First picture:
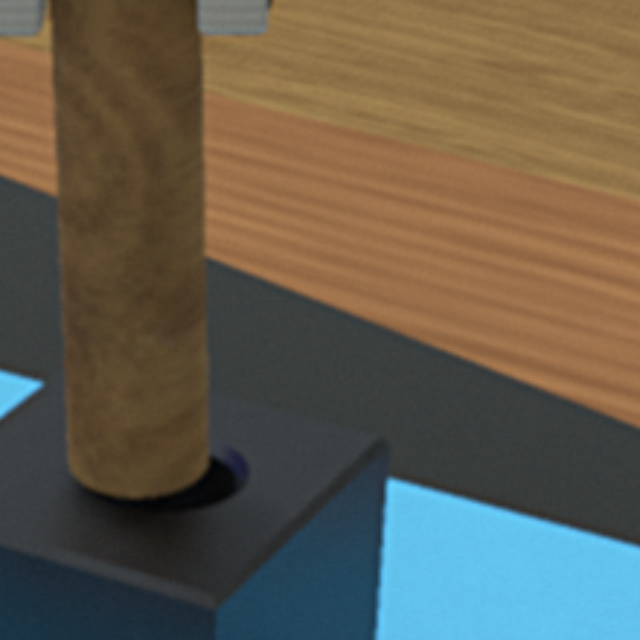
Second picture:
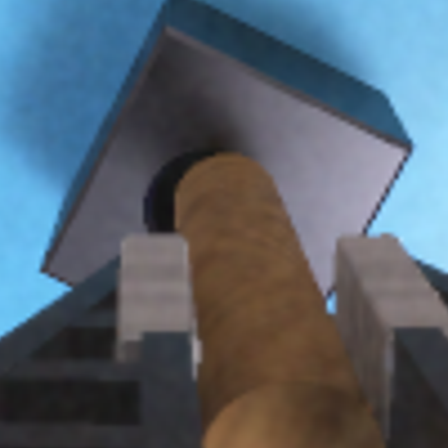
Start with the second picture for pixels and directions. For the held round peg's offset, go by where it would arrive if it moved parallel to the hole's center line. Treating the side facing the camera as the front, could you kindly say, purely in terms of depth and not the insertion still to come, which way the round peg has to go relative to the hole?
Toward the back
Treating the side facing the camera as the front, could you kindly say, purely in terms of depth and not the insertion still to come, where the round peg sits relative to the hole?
In front of it
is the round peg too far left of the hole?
no
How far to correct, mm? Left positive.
2 mm
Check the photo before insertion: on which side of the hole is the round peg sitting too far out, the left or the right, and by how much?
The right, 2 mm
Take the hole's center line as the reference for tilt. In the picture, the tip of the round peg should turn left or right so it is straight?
right
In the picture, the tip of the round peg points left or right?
left
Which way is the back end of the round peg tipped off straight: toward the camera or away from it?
The back end is tipped toward the camera.
